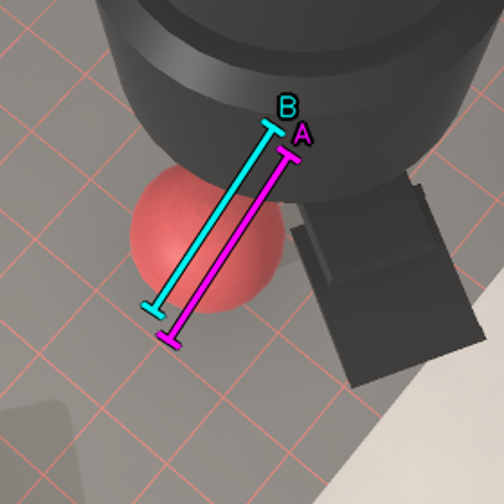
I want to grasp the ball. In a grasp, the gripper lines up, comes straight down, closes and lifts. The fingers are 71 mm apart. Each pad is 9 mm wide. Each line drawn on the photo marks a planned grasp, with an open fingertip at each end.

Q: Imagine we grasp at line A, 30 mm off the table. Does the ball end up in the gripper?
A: Yes.
